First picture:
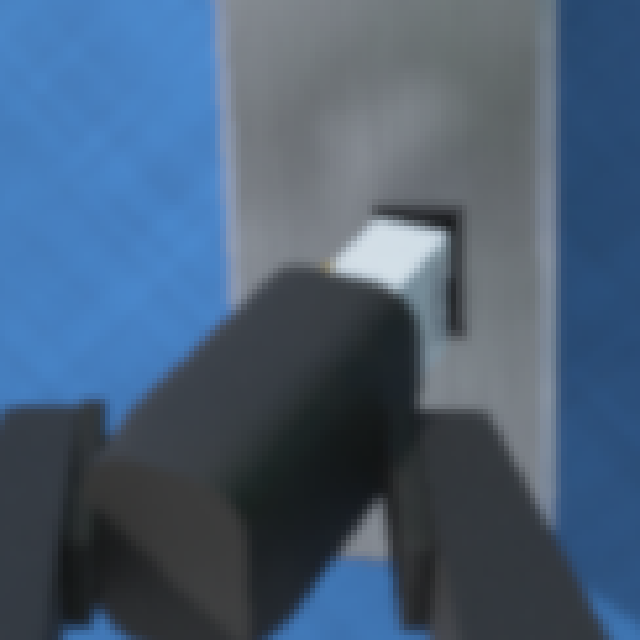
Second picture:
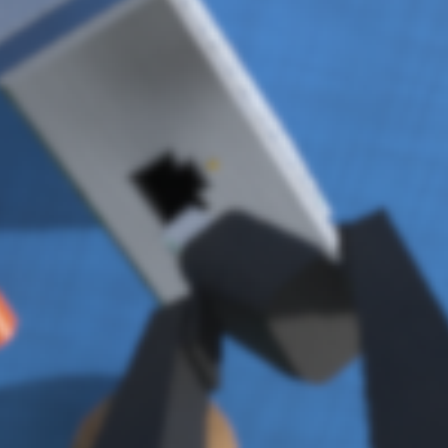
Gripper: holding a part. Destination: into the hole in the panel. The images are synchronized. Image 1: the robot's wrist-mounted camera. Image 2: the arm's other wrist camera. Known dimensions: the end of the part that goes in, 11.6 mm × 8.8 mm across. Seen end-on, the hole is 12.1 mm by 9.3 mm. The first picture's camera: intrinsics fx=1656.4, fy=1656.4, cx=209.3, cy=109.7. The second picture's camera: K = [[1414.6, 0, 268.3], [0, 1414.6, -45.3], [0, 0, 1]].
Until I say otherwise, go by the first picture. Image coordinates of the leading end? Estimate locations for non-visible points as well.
(413, 283)
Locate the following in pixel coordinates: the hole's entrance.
(419, 272)
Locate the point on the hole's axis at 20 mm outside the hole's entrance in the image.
(407, 354)
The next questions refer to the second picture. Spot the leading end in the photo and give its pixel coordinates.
(193, 249)
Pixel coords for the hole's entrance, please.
(169, 192)
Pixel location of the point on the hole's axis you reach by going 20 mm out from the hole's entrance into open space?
(188, 251)
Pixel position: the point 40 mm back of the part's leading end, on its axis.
(307, 313)
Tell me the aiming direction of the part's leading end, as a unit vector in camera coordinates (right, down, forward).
[-0.43, -0.03, 0.90]
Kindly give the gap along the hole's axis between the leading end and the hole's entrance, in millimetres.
13.4 mm
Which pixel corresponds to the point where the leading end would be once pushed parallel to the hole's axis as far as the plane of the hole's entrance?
(180, 209)
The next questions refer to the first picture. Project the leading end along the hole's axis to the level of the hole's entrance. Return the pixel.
(421, 234)
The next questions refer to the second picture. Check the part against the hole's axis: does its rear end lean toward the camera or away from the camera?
Toward
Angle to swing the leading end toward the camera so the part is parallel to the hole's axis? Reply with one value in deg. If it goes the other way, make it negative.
+11
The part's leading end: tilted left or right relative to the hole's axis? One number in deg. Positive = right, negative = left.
-17
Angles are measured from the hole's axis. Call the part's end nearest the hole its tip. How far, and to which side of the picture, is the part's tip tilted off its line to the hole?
17° to the left
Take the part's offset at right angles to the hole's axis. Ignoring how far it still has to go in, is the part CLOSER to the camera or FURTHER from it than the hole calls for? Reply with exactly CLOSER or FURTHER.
FURTHER
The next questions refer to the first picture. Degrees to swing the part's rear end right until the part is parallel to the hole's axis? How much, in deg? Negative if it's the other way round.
+18
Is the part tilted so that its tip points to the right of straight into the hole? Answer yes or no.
yes
